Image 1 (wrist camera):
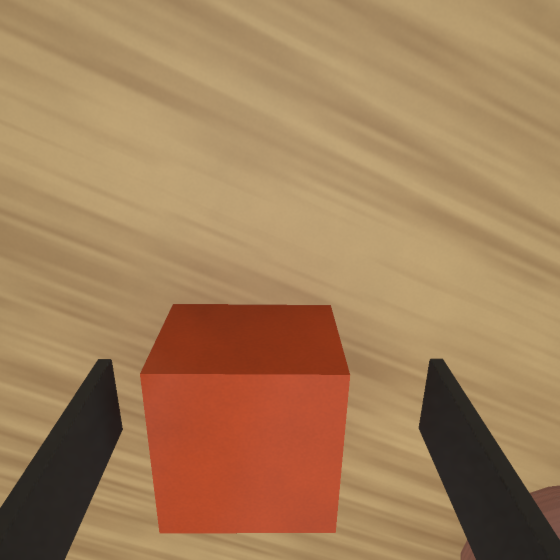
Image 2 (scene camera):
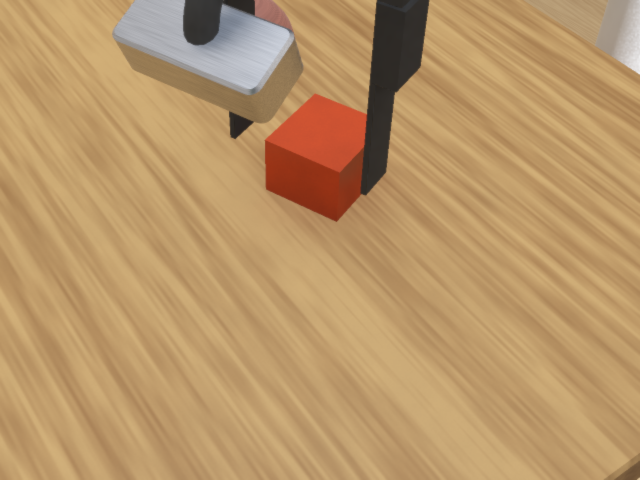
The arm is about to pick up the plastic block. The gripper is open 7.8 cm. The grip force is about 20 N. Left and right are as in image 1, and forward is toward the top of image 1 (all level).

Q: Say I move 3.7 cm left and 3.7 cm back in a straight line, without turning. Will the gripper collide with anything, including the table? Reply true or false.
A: true
